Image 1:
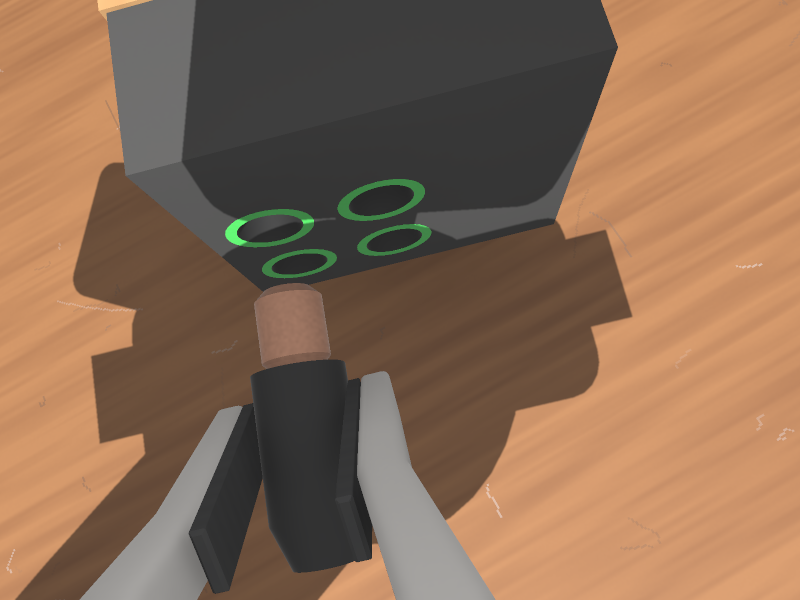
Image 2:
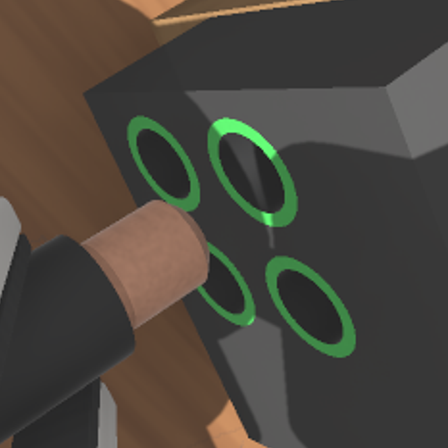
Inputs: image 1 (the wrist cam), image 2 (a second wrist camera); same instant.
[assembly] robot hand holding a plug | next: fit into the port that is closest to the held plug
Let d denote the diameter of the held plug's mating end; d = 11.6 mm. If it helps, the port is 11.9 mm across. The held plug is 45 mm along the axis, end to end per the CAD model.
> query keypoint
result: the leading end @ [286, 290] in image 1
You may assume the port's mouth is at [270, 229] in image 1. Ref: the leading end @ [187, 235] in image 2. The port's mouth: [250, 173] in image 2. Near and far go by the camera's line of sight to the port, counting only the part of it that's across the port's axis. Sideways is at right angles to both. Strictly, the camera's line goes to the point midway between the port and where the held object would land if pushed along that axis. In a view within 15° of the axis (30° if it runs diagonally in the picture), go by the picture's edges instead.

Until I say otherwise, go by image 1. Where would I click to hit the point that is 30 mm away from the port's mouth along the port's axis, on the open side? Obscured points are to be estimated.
[300, 392]
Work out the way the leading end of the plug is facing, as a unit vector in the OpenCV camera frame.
[-0.17, -0.96, 0.23]
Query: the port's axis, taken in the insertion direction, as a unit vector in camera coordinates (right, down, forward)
[-0.21, -0.94, 0.27]
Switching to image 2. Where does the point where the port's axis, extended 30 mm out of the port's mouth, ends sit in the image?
[62, 307]
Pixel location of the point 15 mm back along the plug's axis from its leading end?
[85, 300]
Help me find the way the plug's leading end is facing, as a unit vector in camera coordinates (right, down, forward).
[0.79, -0.45, 0.42]
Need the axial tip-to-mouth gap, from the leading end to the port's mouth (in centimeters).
1.25
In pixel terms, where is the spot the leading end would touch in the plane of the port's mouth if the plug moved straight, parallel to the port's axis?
[260, 182]
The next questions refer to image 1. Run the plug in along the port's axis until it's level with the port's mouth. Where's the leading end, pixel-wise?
[274, 224]
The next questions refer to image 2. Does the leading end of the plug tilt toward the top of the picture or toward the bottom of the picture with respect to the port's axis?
down
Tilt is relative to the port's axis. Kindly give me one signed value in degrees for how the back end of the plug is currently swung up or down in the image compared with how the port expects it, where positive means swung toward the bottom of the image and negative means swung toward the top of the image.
-3°
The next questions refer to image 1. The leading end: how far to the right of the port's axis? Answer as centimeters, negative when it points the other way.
0.09
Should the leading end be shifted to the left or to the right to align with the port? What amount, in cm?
0.09 cm left
